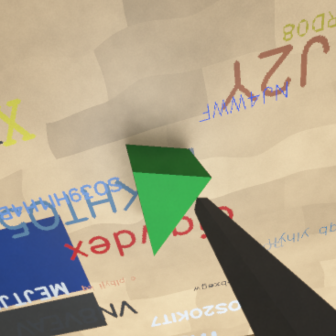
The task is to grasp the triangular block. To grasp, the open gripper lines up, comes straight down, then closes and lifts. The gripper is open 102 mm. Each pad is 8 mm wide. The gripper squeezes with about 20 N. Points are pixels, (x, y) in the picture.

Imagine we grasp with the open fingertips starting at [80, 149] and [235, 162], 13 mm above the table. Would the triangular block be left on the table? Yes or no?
No
